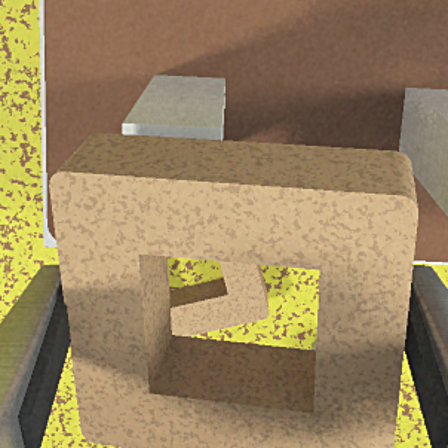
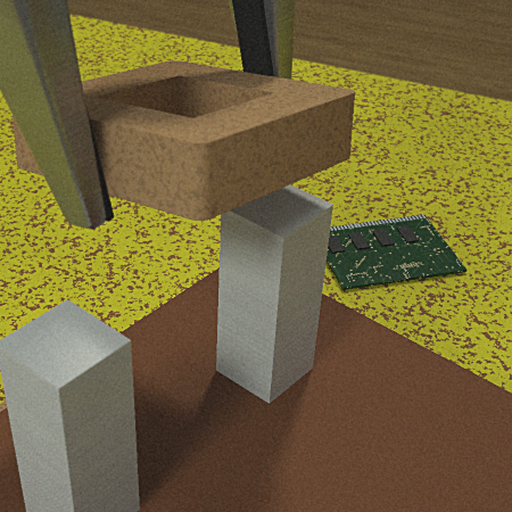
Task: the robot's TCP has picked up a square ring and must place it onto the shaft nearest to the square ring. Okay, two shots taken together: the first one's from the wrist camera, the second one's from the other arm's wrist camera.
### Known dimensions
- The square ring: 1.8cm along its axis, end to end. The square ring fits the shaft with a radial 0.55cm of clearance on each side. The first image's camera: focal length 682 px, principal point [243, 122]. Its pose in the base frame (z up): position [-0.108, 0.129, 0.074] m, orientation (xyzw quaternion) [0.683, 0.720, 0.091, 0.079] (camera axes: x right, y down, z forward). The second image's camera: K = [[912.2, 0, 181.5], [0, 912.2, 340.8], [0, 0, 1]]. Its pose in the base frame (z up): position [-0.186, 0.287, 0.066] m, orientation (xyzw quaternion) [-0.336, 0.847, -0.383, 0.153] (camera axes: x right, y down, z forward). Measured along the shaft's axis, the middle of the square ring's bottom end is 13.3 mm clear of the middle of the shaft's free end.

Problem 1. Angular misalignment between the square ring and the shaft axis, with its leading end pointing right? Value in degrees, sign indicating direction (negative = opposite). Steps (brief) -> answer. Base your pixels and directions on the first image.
Leading end at [243, 280]
10 mm back along its center line: [235, 310]
If it were straight, that would be at [244, 304]
The difference has a component of 7.8 px left
At about 5.1 px/mm, that's 7.8 / 5.1 = 1.5 mm
Its rear end leans asin(1.5 / 10) = 9° that way, so its leading end points right
Answer: 9

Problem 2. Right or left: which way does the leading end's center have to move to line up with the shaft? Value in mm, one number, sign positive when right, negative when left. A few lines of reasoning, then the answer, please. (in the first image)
Leading end at [243, 280], shaft at [170, 173]
Gap along the axis ≈ 13.3 mm
Pushed straight on, it lands at [243, 253]
Its miss has a component of 80.6 px right
Scale that way ≈ 4.45 px/mm
Offset = 80.6 / 4.45 = 18.1 mm
Answer: -18.1

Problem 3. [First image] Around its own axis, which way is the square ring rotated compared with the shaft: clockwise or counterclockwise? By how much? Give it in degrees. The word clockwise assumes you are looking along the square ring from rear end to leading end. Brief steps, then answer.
Across its leading end, its midline runs from [98, 266] to [399, 294]
Matched to the shaft, that would run from [98, 260] to [398, 300]
So it's rolled about 3° counterclockwise
Answer: 3 deg counterclockwise

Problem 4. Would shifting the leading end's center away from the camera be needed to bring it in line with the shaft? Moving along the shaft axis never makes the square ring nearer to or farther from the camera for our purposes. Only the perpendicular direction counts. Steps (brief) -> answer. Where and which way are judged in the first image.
The first image: leading end at [243, 280], shaft at [170, 173]
The second image: leading end at [185, 162], shaft at [277, 205]
Let g be the gap along the axis, d the offset away from the first image's camera, and s the offset to the right in the first image
s ≈ 18.1 mm
In the first image it looks 17.2 mm out along the axis: 0.32 g + 0.93 d - 0.17 s = 17.2
In the second image it looks 9.7 mm out along the axis: 0.84 g + 0.35 d - 0.41 s = 9.7
Solving: g = 13.2 mm, d = 17.3 mm
Answer: No

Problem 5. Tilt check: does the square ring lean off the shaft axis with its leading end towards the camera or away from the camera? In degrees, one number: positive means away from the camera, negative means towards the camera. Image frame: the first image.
-10

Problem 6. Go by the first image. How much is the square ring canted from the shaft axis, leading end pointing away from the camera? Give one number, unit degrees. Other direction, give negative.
-10

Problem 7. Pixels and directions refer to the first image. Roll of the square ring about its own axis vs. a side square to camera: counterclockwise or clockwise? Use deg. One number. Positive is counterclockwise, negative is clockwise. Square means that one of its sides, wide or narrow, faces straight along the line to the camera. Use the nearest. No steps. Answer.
13

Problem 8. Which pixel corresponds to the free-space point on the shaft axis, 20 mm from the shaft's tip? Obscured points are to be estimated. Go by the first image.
[161, 205]

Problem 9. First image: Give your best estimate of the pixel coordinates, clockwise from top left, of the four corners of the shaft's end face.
[122, 123], [221, 128], [217, 221], [121, 216]

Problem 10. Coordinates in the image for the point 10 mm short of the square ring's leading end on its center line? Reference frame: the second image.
[185, 124]

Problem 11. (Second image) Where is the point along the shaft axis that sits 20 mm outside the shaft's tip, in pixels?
[282, 139]

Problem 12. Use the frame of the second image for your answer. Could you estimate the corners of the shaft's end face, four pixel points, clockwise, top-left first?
[221, 206], [271, 176], [333, 204], [283, 237]

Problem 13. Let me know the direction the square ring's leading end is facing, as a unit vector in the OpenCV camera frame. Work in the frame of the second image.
[0.01, 0.88, 0.47]

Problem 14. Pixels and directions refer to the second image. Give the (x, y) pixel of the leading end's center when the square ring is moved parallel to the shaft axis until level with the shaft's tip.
[185, 205]
